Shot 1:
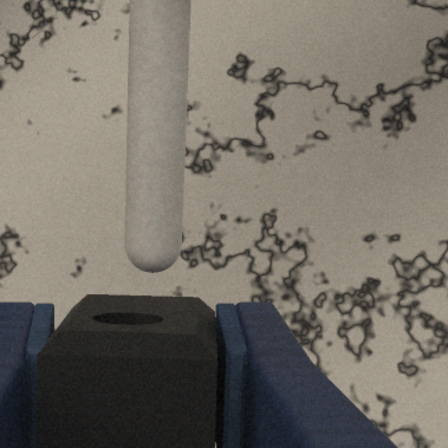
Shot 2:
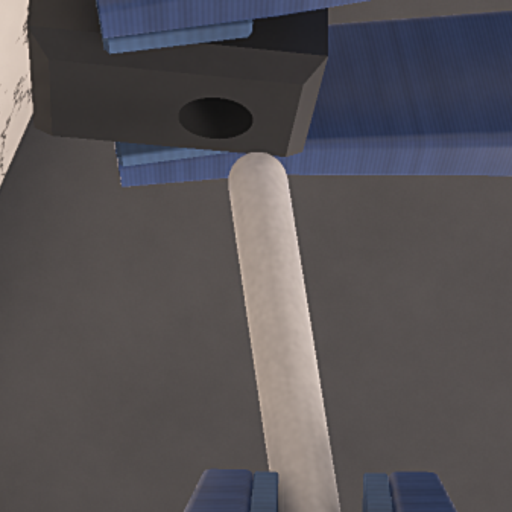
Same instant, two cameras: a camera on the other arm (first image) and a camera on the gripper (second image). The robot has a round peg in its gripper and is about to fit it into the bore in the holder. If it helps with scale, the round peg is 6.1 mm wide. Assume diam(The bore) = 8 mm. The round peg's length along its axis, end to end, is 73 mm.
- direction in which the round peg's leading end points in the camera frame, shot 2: [-0.15, -0.94, 0.32]
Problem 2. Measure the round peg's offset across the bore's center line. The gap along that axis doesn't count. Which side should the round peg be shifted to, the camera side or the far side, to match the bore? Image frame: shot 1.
The far side, 4.1 mm.
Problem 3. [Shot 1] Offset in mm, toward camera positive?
4.1 mm
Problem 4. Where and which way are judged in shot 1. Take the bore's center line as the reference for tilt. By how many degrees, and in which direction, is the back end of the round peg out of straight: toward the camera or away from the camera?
9°, toward the camera
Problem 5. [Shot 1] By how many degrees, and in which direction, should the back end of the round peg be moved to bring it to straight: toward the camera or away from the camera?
9°, away from the camera
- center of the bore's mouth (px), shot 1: [127, 318]
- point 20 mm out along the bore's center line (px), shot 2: [209, 289]
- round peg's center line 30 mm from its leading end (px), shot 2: [295, 426]
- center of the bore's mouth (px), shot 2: [215, 118]
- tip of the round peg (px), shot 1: [152, 271]
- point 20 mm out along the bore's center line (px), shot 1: [131, 137]
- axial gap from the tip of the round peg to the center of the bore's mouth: 5.9 mm
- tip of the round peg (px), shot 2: [254, 157]
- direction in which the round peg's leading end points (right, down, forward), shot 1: [-0.02, 0.95, 0.30]
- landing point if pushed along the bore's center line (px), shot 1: [151, 325]
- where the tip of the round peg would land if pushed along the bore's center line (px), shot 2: [255, 107]
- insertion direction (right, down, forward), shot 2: [0.01, -0.94, 0.33]
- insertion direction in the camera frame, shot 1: [-0.02, 0.99, 0.15]
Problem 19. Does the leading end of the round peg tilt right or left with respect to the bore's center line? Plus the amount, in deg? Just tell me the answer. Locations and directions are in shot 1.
0°
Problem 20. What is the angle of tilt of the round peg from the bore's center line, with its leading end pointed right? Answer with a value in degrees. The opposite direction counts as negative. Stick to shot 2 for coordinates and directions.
-9
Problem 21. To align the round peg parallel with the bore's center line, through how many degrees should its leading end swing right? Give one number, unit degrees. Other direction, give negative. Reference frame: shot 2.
9
